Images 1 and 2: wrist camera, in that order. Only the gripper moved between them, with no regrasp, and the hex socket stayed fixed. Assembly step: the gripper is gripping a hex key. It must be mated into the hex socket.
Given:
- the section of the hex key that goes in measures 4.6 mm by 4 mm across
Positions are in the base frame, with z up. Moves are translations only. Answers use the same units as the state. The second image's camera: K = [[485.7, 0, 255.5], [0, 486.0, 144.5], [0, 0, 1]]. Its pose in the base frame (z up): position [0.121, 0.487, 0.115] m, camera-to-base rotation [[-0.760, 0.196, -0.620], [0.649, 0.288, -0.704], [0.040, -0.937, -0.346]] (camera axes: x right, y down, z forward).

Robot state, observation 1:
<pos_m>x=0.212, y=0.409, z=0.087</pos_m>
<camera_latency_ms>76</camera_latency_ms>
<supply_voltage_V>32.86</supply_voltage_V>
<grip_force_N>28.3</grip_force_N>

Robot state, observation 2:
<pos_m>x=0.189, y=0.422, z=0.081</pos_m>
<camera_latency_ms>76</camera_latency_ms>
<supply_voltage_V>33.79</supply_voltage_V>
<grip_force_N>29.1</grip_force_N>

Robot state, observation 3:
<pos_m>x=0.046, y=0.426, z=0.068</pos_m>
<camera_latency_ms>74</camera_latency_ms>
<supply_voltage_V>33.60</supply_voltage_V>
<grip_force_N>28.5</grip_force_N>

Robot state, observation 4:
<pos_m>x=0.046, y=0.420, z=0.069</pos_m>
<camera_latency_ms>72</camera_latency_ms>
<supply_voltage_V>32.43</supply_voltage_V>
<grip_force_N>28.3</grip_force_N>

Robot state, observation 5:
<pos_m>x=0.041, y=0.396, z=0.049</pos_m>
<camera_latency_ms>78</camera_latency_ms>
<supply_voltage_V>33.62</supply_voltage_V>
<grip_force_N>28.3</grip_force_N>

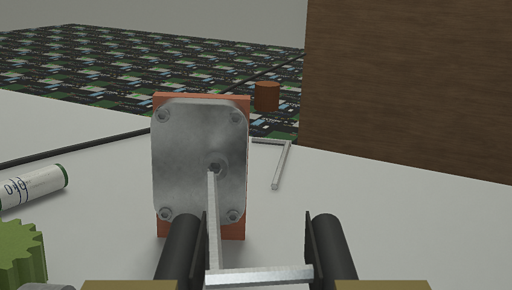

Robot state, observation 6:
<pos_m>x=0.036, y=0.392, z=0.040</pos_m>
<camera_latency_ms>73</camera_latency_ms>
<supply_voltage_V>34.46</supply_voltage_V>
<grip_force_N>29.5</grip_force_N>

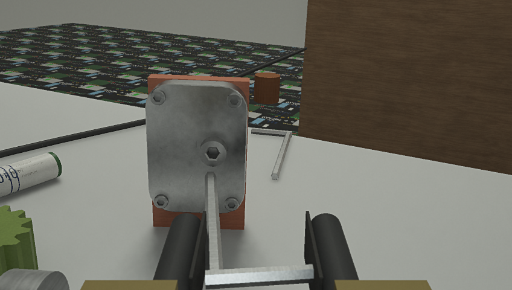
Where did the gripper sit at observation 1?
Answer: x=0.212, y=0.409, z=0.087
